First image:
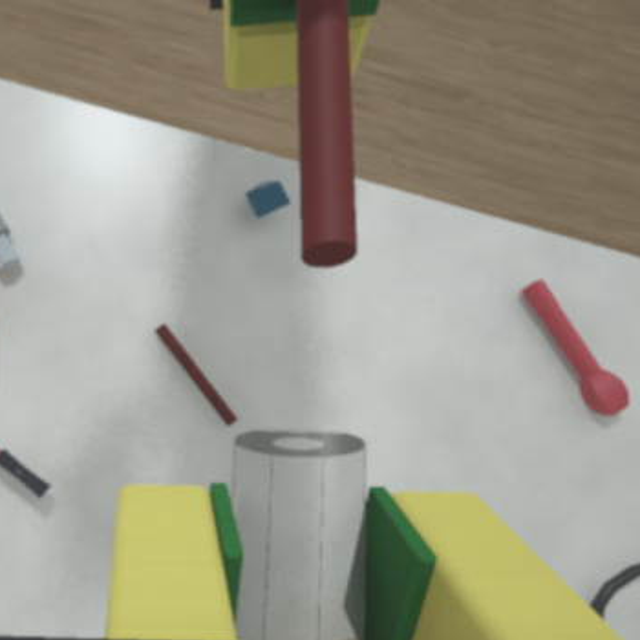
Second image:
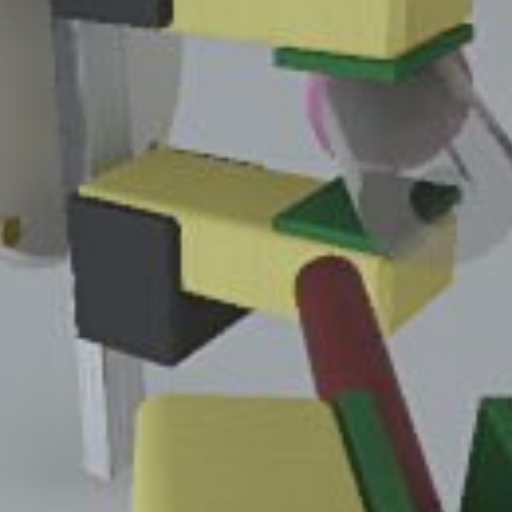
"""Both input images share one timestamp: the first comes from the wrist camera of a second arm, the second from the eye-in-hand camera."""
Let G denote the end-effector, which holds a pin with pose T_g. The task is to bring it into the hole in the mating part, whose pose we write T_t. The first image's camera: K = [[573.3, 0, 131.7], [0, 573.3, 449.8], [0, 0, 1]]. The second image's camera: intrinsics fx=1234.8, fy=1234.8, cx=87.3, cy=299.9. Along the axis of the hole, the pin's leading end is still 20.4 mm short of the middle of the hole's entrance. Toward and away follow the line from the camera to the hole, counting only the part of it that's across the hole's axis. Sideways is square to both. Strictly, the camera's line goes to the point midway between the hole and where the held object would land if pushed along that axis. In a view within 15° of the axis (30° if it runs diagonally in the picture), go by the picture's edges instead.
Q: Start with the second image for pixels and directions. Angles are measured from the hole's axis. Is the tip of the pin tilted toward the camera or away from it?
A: away

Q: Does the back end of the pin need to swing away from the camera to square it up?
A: Yes

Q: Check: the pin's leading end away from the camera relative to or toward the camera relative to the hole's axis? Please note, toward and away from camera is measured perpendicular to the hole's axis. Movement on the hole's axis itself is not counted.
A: Toward

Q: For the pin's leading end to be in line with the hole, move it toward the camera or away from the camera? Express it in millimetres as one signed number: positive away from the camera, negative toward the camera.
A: +7

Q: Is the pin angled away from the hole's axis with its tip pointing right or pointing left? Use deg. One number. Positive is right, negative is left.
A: 0

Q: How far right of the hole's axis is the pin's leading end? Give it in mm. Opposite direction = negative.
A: -14

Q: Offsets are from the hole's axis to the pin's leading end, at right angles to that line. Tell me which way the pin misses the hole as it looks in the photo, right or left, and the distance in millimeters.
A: Left, 14 millimeters
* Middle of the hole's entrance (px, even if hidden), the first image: (298, 443)
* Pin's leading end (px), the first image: (329, 255)
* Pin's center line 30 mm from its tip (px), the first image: (323, 46)
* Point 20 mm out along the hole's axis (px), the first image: (303, 313)
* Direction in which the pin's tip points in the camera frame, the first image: [-0.03, 0.98, -0.18]
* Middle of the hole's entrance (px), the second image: (442, 196)
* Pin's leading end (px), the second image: (328, 286)
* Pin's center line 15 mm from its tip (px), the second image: (350, 364)
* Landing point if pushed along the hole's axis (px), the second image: (300, 194)
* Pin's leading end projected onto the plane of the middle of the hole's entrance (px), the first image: (324, 414)
